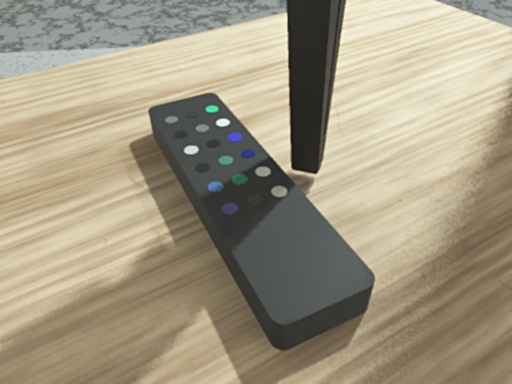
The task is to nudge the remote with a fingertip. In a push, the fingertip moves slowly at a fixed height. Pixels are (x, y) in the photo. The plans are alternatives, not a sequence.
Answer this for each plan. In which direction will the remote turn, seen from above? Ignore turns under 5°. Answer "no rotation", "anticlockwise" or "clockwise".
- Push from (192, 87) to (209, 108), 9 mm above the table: no rotation
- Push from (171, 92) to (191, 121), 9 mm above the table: no rotation
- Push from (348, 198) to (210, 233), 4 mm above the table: clockwise
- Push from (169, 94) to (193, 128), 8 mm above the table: no rotation
